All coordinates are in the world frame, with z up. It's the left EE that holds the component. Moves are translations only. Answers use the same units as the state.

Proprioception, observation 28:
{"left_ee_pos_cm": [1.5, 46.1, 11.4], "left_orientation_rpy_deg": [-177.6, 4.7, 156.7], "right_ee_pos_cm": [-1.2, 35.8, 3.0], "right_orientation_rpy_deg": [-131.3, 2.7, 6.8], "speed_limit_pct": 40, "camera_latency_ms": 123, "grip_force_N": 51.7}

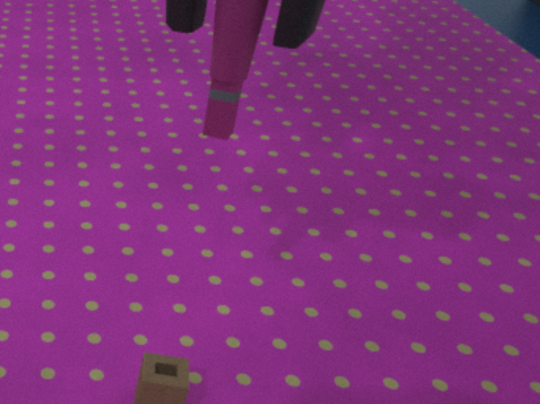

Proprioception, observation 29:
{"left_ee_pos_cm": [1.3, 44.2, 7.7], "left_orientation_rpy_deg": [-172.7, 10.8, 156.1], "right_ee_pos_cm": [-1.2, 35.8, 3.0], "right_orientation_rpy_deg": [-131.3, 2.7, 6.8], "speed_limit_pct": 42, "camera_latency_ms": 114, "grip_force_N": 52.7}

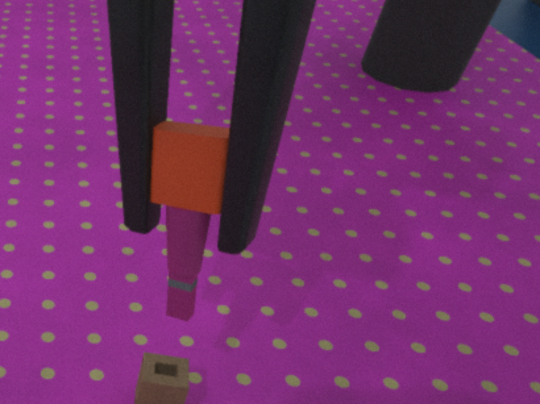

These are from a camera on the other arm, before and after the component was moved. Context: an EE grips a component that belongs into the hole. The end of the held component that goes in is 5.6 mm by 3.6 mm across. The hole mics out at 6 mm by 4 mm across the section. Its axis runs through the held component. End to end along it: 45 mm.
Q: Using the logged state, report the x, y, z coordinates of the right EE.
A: [-1.2, 35.8, 3.0]
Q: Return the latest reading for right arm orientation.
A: [-131.3, 2.7, 6.8]
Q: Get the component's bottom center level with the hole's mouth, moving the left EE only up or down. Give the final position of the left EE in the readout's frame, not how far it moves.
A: [1.3, 44.2, 5.4]
